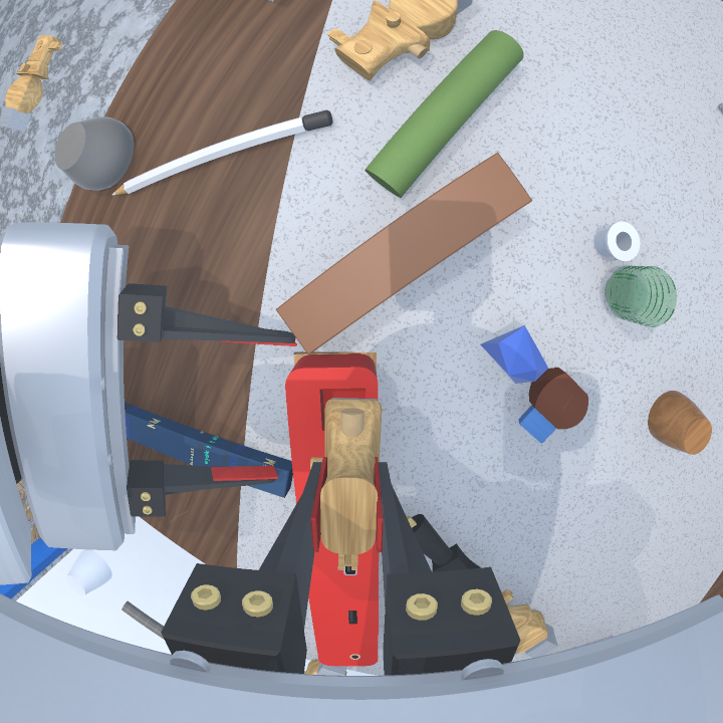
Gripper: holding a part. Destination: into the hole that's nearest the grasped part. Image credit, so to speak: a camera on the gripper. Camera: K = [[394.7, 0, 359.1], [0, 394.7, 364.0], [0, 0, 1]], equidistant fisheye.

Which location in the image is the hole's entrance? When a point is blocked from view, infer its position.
(343, 409)

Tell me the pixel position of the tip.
(353, 418)

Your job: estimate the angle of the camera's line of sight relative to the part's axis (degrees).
19.4°

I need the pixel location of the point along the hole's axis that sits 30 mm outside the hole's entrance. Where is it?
(339, 440)

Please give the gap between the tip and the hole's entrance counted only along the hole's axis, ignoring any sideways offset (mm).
0 mm

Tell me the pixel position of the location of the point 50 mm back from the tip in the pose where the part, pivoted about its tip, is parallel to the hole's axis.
(351, 481)

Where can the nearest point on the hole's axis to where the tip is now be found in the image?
(343, 410)

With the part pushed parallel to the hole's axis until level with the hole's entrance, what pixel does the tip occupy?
(354, 418)

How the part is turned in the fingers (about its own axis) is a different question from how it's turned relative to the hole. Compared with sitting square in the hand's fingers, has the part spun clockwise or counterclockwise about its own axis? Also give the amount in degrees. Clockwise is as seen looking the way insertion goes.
clockwise, 2.0°

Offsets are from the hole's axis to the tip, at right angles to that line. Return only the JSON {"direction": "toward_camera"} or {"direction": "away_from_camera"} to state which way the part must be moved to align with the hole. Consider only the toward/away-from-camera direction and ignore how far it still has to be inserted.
{"direction": "toward_camera"}

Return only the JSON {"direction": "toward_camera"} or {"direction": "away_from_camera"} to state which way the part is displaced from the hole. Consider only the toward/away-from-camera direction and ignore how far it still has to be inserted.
{"direction": "away_from_camera"}

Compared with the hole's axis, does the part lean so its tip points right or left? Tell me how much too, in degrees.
right, 0.2°

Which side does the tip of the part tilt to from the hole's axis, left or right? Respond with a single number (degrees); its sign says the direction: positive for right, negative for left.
0.2

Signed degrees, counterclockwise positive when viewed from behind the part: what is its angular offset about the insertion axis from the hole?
-3.0

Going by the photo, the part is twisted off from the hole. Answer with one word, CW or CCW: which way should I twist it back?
CCW

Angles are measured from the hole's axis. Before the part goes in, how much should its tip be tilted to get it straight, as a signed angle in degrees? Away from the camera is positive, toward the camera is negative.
-2.1°

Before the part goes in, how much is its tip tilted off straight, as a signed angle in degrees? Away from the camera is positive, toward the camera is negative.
+2.1°

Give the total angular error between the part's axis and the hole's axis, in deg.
2.1°
